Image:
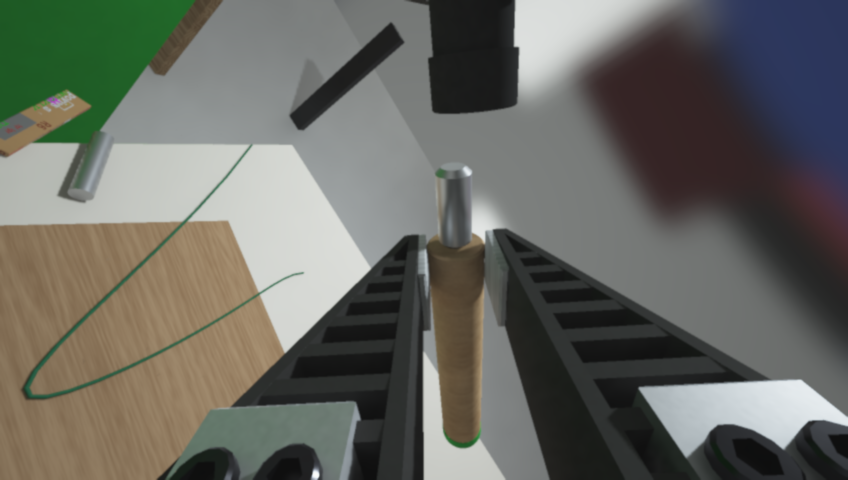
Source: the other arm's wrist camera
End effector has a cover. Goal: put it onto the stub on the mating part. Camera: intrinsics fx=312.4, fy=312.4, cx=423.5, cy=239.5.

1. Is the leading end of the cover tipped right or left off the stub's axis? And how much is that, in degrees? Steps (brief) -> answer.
Leading end at (473, 107)
10 mm back along its center line: (472, 57)
If it were straight, that would be at (474, 57)
The difference has a component of 1.2 px left
At about 4.78 px/mm, that's 1.2 / 4.78 = 0.3 mm
Its rear end leans asin(0.3 / 10) = 2° that way, so its leading end points right
Final answer: right, 2°

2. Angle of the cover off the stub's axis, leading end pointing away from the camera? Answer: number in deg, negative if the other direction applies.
-3

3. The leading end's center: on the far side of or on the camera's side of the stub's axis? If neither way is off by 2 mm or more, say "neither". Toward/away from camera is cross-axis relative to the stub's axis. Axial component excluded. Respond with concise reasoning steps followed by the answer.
Leading end at (473, 107), stub at (452, 166)
Gap along the axis ≈ 12.4 mm
Pushed straight on, it lands at (473, 161)
Its miss has a component of 4.2 px away from the camera
Scale that way ≈ 1.3 px/mm
Offset = 4.2 / 1.3 = 3.2 mm
Final answer: far side
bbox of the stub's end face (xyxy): [440, 162, 465, 170]
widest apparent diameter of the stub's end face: 25 px
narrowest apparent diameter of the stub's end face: 8 px
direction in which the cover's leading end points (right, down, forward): [0.10, 0.88, 0.46]
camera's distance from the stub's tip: 7.8 cm
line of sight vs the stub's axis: 72°
